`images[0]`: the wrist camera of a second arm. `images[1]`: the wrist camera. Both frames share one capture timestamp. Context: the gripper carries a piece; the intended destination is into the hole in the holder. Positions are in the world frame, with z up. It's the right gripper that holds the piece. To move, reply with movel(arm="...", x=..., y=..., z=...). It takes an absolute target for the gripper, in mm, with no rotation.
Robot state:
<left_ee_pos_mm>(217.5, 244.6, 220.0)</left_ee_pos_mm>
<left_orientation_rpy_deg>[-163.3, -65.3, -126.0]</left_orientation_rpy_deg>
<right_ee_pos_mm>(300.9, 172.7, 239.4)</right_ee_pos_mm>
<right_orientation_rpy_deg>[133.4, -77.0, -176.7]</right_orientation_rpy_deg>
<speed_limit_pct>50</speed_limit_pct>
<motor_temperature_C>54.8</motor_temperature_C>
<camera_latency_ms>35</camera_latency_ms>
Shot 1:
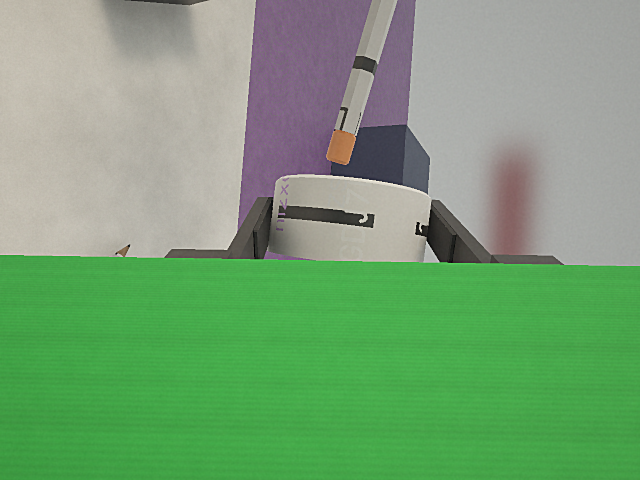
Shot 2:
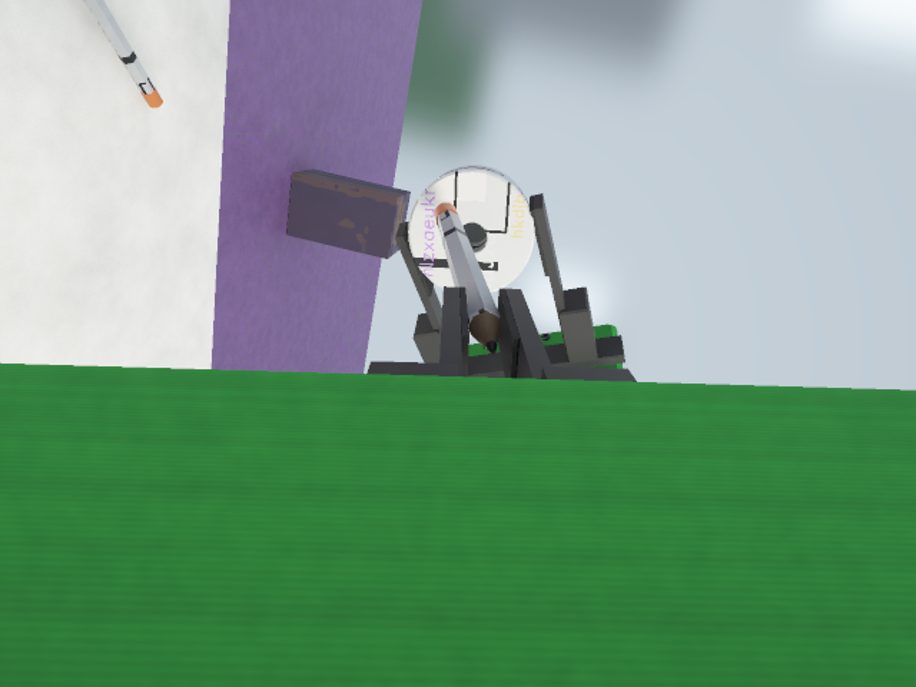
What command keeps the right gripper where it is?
movel(arm="right", x=300.9, y=172.7, z=239.4)
